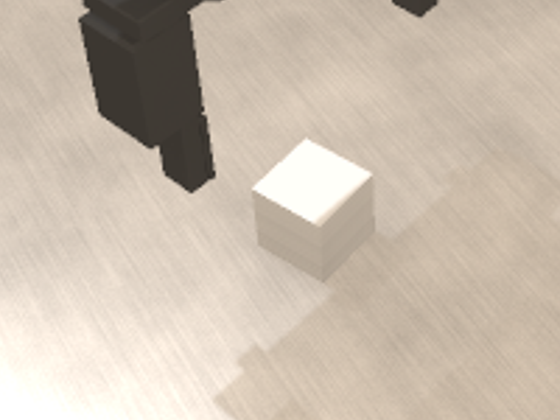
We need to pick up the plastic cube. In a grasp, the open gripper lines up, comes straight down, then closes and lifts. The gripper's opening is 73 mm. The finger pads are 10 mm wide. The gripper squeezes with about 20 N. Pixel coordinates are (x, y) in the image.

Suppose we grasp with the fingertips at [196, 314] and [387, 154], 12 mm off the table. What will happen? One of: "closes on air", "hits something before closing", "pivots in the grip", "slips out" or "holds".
holds
